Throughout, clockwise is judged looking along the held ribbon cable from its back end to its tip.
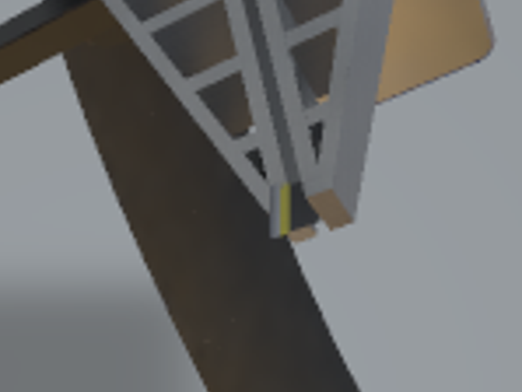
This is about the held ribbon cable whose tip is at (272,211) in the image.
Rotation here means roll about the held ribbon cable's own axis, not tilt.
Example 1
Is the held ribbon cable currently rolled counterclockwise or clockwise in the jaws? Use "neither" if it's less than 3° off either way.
counterclockwise
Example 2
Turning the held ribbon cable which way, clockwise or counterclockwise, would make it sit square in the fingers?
clockwise
